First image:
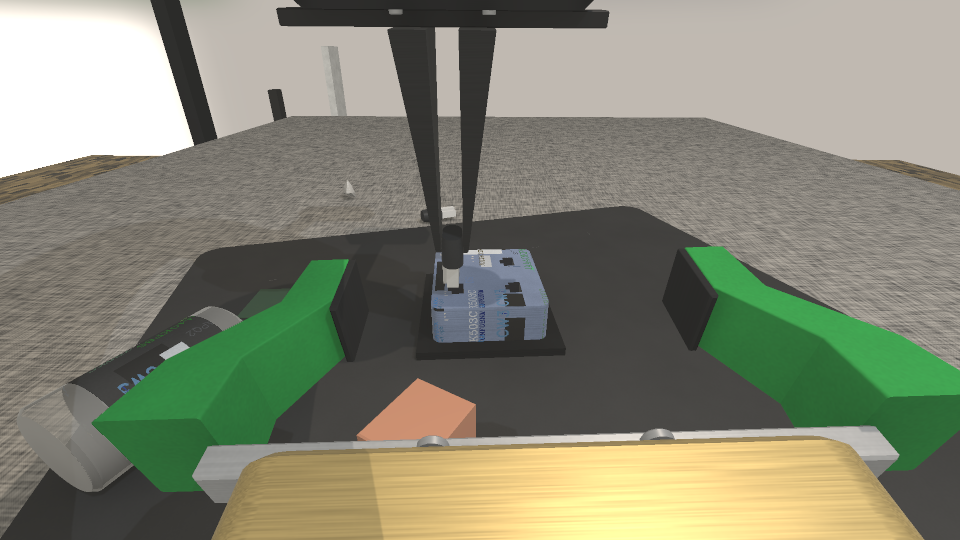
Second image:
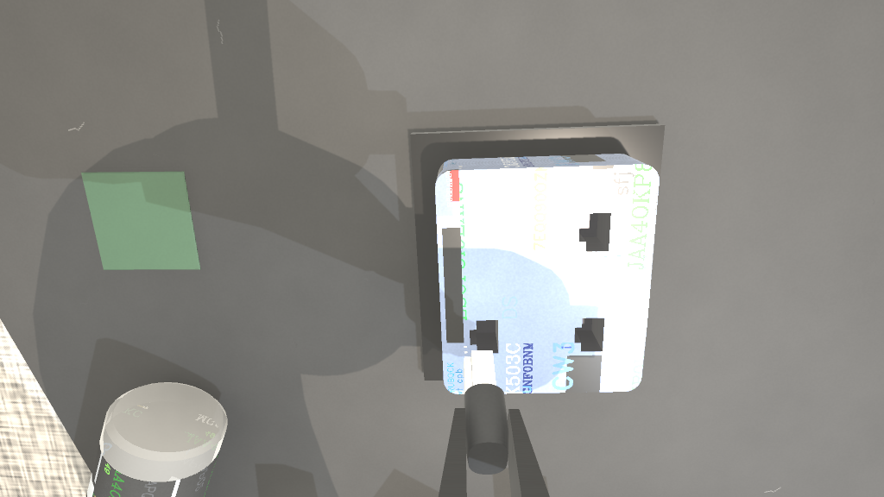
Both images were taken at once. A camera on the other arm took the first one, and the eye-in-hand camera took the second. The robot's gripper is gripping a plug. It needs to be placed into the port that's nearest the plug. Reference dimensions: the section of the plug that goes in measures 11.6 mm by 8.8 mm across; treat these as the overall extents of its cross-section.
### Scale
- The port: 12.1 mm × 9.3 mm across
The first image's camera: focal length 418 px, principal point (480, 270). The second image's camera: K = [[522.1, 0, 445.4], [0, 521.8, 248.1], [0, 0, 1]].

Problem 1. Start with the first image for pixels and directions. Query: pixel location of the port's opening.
(457, 288)

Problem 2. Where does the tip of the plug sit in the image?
(453, 280)

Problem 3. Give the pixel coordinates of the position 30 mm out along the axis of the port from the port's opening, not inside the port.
(456, 241)

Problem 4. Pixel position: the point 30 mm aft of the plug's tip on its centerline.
(452, 239)

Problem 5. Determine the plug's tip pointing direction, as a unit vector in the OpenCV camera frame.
[-0.03, 0.74, 0.67]

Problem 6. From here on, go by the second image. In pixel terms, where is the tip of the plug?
(481, 363)

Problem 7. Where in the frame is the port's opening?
(487, 337)

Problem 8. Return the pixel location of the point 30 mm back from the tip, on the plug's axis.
(487, 445)

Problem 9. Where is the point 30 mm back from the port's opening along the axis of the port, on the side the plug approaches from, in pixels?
(492, 389)

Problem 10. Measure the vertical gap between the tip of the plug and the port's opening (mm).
8.1 mm

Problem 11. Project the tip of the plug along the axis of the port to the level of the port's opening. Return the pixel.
(480, 350)

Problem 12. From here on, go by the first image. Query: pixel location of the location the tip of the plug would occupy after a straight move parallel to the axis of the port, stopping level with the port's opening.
(453, 292)

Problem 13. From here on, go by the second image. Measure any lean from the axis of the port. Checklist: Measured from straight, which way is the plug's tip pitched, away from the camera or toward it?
The tip is pitched 15° toward the camera.

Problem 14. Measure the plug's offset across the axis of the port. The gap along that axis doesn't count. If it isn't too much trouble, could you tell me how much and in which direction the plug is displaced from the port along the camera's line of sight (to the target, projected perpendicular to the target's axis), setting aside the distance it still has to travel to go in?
4.8 mm away from the camera

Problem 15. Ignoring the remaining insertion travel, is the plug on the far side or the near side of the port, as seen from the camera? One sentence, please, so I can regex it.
It is on the far side.

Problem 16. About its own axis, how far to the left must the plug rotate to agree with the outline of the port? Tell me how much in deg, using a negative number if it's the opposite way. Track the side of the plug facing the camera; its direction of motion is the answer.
2

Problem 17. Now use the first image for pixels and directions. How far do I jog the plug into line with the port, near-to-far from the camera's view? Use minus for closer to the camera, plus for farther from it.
+4.9 mm

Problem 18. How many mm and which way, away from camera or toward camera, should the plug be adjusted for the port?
4.9 mm away from the camera.
